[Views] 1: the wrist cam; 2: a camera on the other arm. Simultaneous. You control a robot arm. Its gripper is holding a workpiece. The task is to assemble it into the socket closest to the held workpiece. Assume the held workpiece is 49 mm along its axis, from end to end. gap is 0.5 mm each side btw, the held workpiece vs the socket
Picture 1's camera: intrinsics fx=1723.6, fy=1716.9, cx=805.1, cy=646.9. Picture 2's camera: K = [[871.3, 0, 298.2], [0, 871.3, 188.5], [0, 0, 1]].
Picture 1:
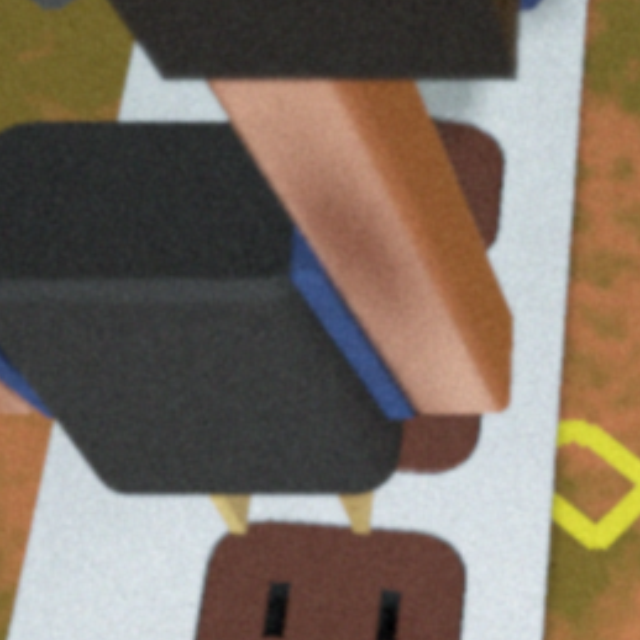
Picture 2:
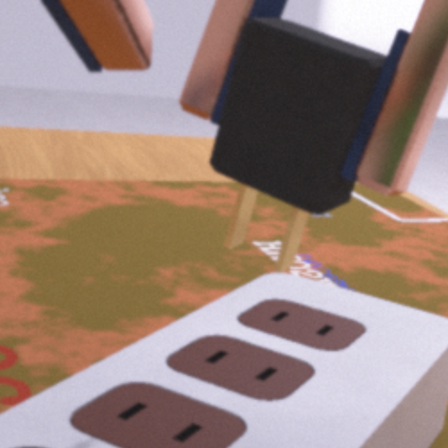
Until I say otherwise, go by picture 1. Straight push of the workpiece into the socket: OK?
No. Tilt the workpiece's tail end 9.0° right and 3.0° to the near side, pivoting on its leading end. Move the workpiece 0.7 mm right. Then push it straight in.

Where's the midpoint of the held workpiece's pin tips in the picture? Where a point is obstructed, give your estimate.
(305, 508)

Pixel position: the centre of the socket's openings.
(332, 613)

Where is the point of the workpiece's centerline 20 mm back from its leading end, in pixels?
(248, 402)

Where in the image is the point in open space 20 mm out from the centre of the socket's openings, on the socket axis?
(317, 533)

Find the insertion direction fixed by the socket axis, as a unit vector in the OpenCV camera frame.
[-0.16, 0.41, 0.90]

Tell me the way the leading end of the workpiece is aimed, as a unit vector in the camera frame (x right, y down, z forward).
[0.00, 0.42, 0.91]

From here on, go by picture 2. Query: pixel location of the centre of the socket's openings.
(241, 365)

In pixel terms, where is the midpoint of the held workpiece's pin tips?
(257, 257)

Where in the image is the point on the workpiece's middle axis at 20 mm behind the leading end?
(282, 172)

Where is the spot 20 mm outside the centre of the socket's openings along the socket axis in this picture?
(251, 280)

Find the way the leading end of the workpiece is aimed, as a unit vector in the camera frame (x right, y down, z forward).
[-0.27, 0.91, 0.30]

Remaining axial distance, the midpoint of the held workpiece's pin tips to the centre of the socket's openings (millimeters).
25.4 mm

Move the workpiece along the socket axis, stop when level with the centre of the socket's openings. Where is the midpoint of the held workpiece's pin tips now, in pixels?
(244, 366)

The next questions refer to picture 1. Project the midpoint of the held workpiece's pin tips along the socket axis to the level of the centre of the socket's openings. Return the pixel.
(326, 612)

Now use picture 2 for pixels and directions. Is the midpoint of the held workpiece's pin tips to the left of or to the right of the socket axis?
Right

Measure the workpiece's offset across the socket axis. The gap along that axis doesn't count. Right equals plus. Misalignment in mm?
0.7 mm
